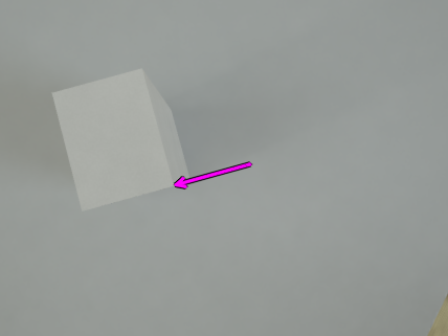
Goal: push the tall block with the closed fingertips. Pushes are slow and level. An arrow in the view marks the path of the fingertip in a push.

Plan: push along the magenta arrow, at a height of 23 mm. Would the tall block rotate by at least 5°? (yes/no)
yes
